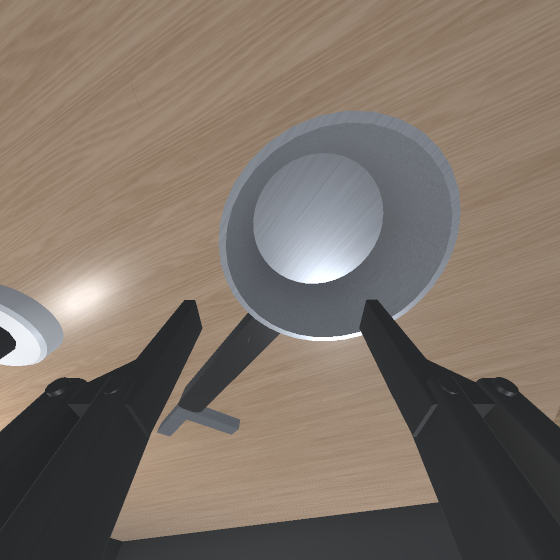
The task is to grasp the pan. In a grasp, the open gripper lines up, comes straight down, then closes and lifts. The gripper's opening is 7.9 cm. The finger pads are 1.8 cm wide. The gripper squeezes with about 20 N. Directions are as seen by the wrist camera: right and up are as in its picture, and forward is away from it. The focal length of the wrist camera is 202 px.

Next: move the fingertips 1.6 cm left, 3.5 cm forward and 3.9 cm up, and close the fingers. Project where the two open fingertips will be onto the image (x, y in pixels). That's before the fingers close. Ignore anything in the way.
(195, 246) and (316, 246)

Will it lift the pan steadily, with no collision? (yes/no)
yes

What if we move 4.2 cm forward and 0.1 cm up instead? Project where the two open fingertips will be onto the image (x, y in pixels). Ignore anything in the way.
(223, 302) and (337, 302)

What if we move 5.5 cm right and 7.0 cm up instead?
(312, 170) and (476, 170)

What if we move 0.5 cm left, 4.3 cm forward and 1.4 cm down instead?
(216, 324) and (329, 324)

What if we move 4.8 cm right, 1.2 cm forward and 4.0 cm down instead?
(295, 385) and (441, 385)
